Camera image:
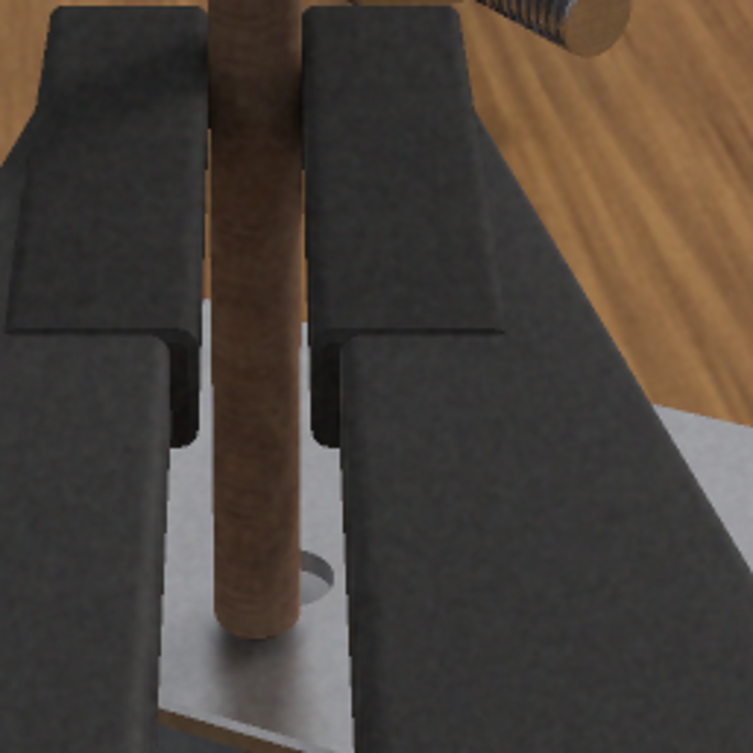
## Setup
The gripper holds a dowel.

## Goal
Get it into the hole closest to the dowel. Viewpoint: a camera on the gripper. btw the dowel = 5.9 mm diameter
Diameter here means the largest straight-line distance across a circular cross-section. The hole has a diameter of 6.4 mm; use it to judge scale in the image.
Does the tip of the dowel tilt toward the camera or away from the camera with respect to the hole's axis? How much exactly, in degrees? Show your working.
Tip at [257, 617]
30 mm back along its center line: [255, 233]
If it were straight, that would be at [253, 227]
The difference has a component of 5.5 px toward the camera
At about 7.95 px/mm, that's 5.5 / 7.95 = 0.7 mm
Its rear end leans asin(0.7 / 30) = 1° that way, so its tip points away from the camera
So: 1 degree away

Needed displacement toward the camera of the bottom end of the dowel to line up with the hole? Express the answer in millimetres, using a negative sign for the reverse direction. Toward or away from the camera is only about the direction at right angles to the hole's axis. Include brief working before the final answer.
Tip at [257, 617], hole at [288, 577]
Gap along the axis ≈ 0.2 mm
Pushed straight in, it lands at [257, 620]
Its miss has a component of 42.5 px toward the camera
Scale that way ≈ 9.3 px/mm
Offset = 42.5 / 9.3 = 4.6 mm
So: -4.6

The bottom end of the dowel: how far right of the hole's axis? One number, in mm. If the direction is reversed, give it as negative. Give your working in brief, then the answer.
Tip at [257, 617], hole at [288, 577]
Gap along the axis ≈ 0.2 mm
Pushed straight in, it lands at [257, 620]
Its miss has a component of 31.4 px left
Scale that way ≈ 14.56 px/mm
Offset = 31.4 / 14.56 = 2.2 mm
So: -2.2
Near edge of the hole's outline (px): [288, 606]
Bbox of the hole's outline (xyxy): [242, 548, 334, 606]
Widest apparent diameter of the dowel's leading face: 67 px
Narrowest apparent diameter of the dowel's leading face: 44 px
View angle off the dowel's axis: 51 degrees
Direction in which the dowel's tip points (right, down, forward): [0.00, 0.94, 0.35]
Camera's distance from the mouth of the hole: 19.8 cm
